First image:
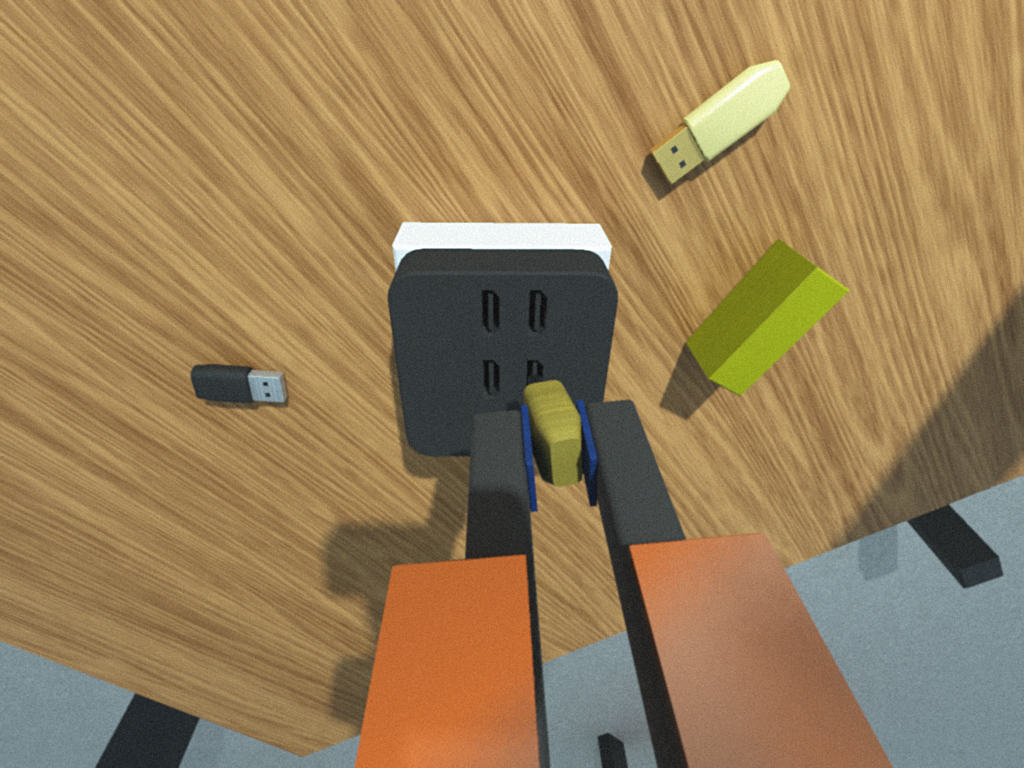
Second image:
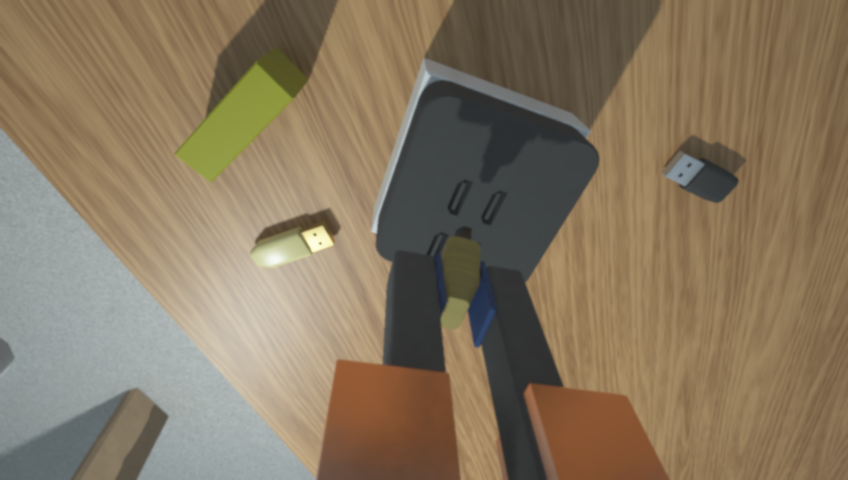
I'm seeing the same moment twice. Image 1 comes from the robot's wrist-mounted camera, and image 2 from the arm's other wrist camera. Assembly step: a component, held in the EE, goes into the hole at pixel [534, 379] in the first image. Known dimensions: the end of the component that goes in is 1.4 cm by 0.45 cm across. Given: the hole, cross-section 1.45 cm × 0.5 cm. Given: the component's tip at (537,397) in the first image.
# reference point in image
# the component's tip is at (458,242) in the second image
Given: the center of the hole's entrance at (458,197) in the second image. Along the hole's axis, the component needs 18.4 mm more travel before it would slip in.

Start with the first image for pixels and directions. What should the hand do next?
Tilt the component's back end 8.4 degrees left and 7.0 degrees farther from the camera, pivoting on its tip. Roll it 6.2 degrees clockwise, as seen from its back end. Shift the component 6.9 mm farther from the camera. Then slide it straight in.
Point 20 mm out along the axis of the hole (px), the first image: (539,420)
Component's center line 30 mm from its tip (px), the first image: (565,460)
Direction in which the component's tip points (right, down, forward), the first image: [-0.17, -0.44, 0.88]
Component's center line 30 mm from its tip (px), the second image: (452,310)
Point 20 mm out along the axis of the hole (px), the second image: (465,227)
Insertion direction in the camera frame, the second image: [-0.04, -0.56, 0.83]
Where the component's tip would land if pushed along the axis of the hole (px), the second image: (453,213)
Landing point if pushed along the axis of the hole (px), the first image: (533,361)
